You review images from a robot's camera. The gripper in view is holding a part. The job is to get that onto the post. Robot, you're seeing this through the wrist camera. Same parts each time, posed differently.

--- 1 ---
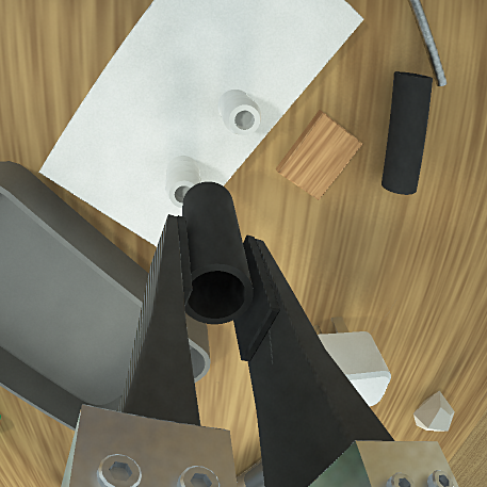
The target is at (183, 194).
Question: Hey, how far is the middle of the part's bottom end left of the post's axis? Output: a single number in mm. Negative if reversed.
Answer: -7.5

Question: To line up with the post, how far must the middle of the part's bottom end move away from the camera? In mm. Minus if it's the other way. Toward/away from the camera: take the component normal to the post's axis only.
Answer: -2.5

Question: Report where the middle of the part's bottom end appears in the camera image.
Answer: (207, 205)

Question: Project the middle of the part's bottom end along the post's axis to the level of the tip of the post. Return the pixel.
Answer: (206, 199)

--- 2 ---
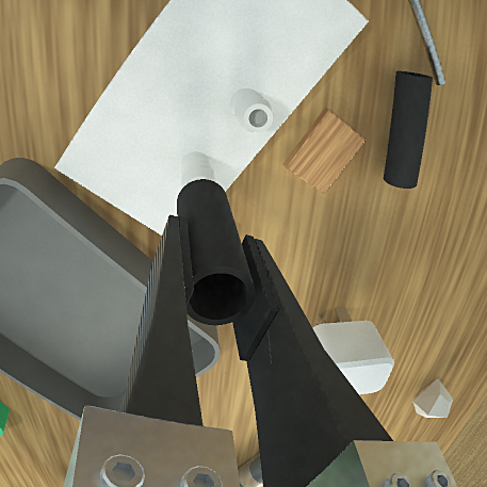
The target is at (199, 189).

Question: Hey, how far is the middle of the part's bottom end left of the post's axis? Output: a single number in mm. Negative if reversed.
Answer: 0.0

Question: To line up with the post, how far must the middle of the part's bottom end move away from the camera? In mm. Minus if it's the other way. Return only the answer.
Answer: +0.1

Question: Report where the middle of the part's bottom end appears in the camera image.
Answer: (202, 202)

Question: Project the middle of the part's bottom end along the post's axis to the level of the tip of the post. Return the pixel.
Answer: (199, 189)

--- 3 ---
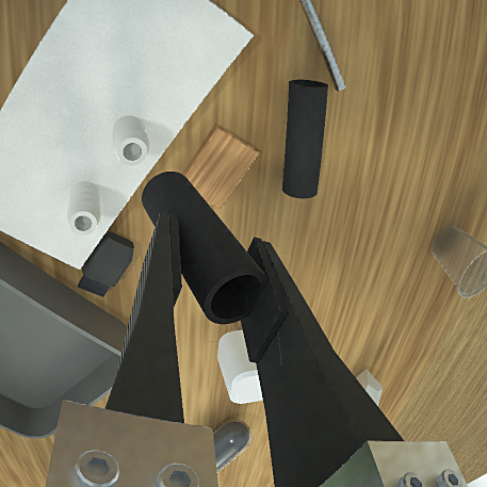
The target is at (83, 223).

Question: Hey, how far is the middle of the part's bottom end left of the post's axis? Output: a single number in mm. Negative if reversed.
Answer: -29.1

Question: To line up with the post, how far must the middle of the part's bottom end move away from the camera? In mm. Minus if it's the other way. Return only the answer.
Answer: +14.8

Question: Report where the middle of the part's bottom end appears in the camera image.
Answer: (166, 194)

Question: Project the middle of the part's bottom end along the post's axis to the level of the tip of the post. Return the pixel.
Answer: (161, 178)

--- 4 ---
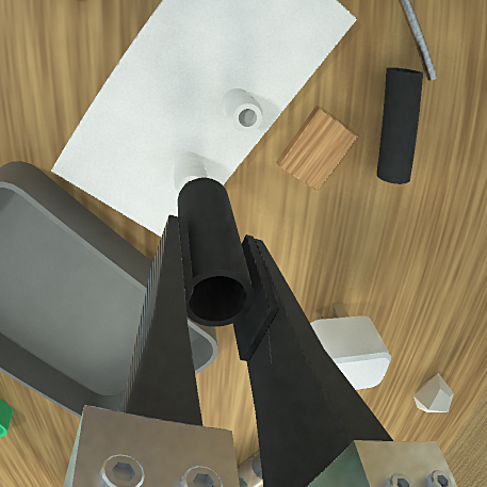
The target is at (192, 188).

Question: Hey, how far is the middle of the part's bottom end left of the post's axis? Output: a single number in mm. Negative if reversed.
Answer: -3.1

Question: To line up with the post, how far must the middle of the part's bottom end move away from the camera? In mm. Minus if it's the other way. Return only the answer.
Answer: +1.3

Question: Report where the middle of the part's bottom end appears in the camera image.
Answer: (203, 200)

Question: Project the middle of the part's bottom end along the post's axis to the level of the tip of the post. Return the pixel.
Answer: (200, 184)

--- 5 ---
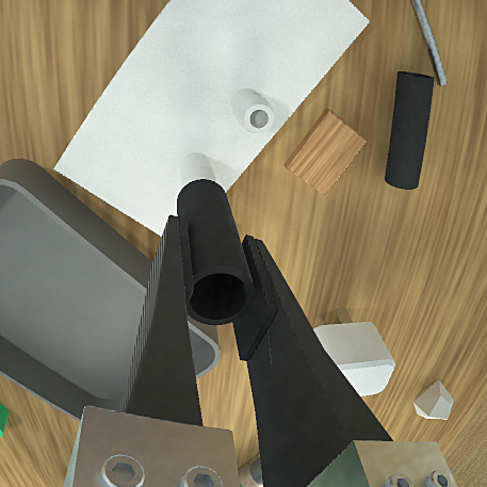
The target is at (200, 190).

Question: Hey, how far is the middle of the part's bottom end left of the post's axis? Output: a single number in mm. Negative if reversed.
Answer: 0.0

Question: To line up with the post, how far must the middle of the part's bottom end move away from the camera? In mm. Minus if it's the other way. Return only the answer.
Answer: 0.0

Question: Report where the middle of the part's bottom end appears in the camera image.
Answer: (202, 202)

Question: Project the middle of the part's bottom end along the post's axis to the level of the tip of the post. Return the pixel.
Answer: (200, 190)

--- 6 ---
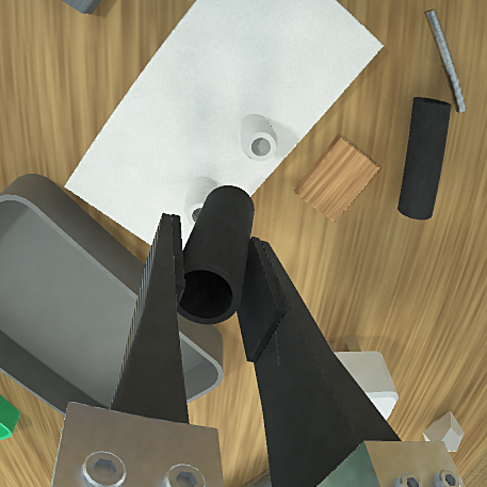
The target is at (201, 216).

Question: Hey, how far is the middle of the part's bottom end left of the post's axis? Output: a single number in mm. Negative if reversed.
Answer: -9.6

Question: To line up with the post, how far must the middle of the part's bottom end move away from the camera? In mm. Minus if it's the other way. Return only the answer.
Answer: +5.9

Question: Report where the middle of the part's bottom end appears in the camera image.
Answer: (229, 208)

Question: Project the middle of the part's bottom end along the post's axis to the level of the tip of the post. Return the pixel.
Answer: (228, 200)

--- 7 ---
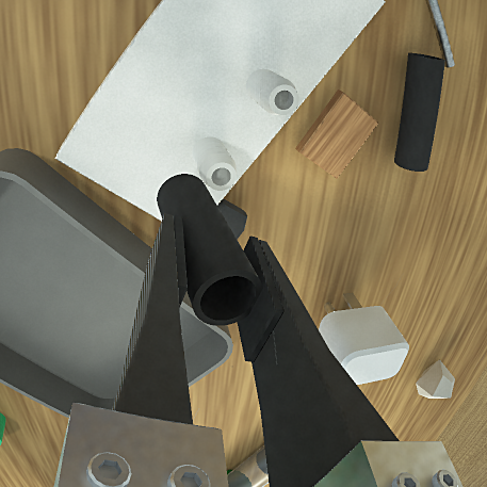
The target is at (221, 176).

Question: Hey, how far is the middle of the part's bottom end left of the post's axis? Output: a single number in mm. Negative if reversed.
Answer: +14.1

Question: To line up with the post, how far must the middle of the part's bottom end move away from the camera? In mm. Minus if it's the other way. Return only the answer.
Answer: -0.8

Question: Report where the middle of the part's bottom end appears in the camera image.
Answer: (182, 196)

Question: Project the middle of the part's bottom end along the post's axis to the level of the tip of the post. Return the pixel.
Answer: (181, 193)

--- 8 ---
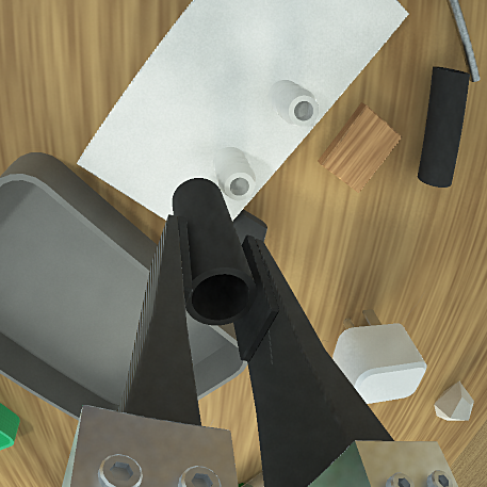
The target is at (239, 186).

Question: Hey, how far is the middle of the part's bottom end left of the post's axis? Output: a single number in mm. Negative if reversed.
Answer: +14.5

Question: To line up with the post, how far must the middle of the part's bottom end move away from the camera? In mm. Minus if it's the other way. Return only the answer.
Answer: -0.7

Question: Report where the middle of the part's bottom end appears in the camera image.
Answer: (197, 201)

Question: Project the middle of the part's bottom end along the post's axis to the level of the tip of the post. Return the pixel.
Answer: (197, 200)
